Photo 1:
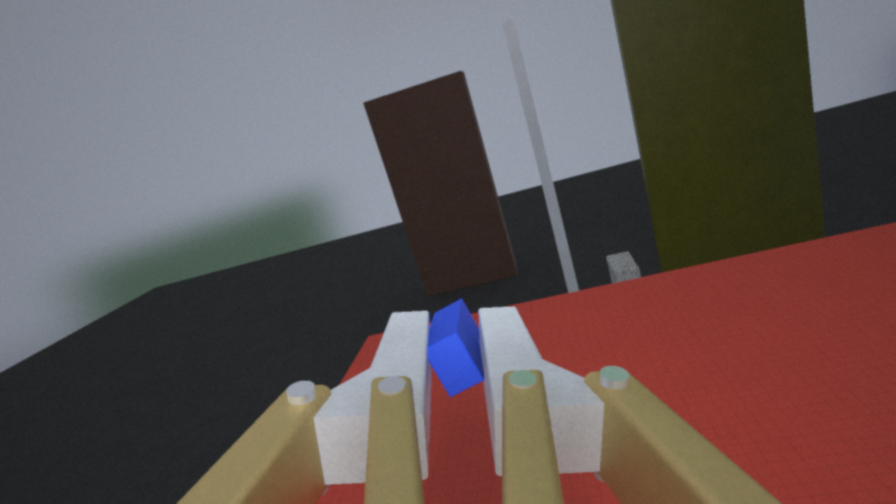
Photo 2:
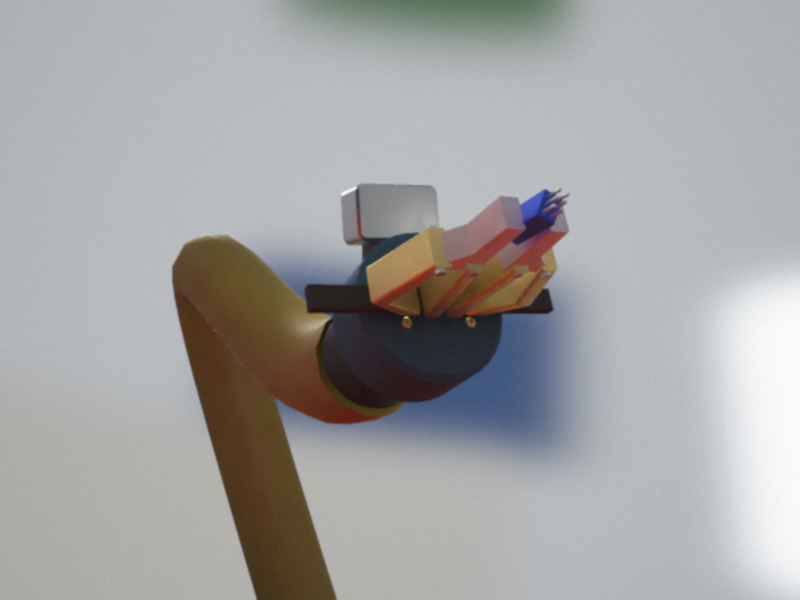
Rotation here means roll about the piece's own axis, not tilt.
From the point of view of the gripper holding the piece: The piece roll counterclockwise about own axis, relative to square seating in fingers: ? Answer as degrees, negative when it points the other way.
26.9
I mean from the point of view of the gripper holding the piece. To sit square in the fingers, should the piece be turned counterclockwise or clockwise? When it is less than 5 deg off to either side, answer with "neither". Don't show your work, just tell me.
Clockwise
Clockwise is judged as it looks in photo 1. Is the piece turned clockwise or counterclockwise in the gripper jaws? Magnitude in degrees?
26.9 deg counterclockwise
